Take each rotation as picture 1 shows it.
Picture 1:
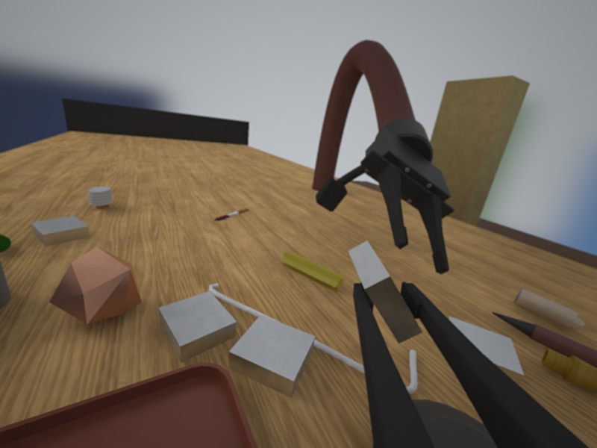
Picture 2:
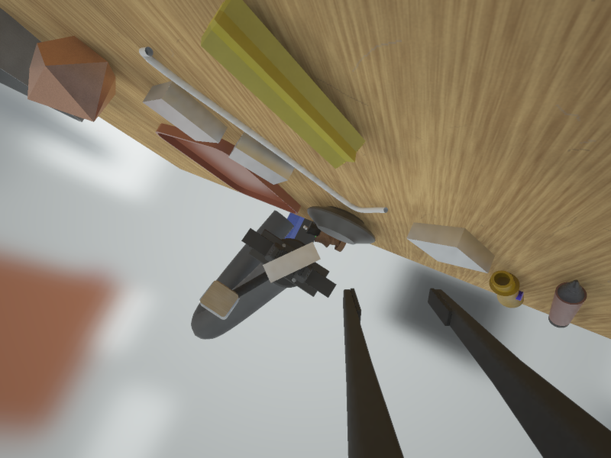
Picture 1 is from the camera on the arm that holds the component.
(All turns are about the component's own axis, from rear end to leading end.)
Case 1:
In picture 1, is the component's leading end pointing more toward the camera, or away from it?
Away
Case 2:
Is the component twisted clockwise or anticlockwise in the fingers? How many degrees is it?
Anticlockwise, 32 degrees
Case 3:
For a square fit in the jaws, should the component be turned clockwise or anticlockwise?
Clockwise
